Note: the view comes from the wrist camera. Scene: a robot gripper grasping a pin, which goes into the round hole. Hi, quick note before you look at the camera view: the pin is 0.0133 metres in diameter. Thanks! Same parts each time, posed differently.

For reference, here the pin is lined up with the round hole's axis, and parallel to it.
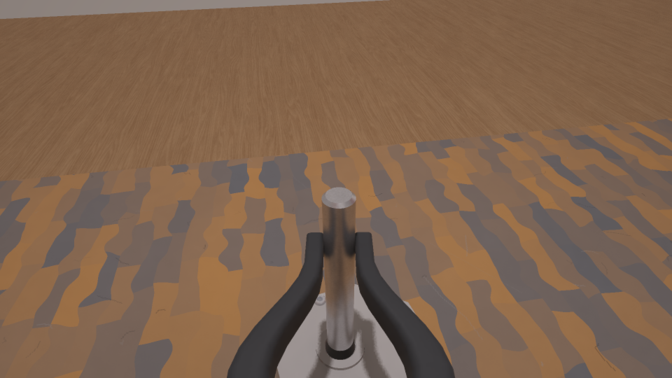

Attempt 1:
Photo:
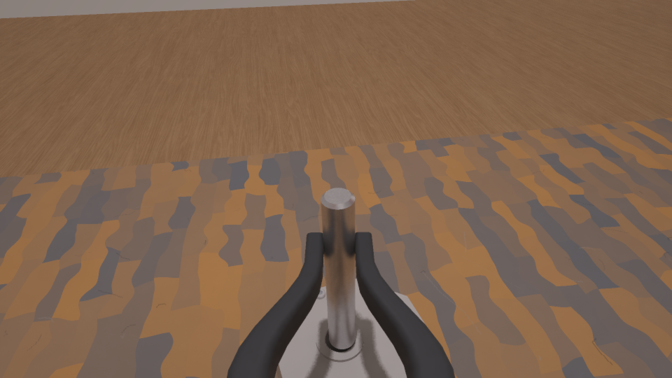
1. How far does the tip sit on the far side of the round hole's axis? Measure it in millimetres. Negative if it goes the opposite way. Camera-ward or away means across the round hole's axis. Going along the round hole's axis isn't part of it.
-2

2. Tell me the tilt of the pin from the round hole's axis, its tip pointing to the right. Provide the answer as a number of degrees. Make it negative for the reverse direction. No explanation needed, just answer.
1
